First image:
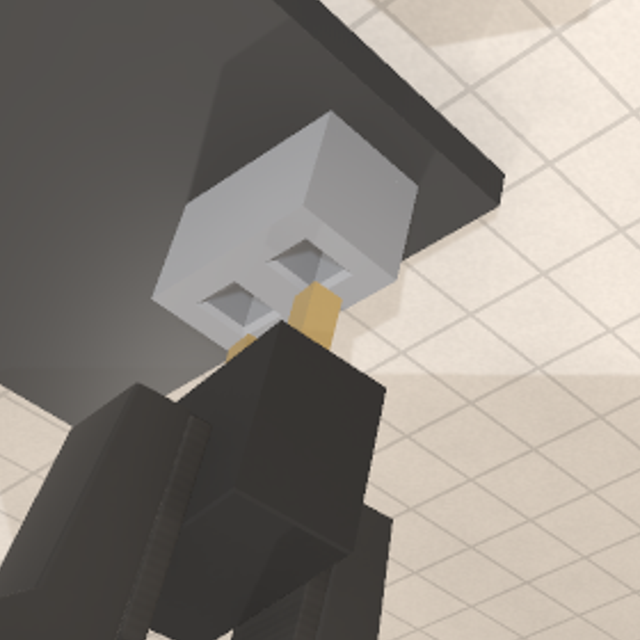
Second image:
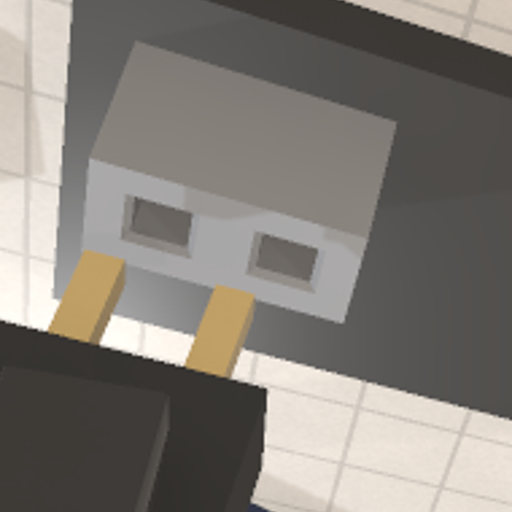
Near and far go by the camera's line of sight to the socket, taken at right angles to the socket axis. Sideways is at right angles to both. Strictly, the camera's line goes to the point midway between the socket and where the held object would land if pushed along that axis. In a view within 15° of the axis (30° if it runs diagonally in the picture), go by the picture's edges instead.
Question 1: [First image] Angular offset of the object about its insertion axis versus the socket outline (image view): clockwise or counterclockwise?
counterclockwise
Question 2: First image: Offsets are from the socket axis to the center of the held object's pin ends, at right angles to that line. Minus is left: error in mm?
2.2 mm
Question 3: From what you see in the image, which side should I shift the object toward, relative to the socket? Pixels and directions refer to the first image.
The left
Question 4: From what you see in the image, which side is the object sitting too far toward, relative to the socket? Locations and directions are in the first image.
The right
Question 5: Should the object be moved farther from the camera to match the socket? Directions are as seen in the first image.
Yes
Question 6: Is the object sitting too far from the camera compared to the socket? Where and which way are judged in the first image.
No
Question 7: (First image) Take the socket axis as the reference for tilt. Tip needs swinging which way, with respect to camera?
Toward the camera.
